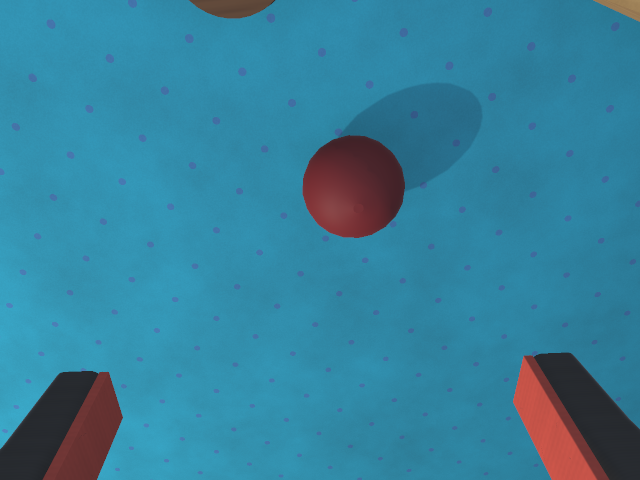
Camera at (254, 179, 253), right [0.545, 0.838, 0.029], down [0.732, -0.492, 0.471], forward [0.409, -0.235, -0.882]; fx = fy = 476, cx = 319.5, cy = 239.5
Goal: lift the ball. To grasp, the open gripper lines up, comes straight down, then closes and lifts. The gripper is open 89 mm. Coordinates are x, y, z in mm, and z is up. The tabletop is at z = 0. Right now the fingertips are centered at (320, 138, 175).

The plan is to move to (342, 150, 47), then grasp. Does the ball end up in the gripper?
No

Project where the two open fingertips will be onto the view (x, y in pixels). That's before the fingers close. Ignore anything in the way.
(262, 204) and (451, 197)

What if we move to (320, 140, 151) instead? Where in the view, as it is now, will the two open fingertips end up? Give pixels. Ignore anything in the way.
(154, 320) and (487, 308)

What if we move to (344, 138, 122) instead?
(221, 316) and (481, 307)
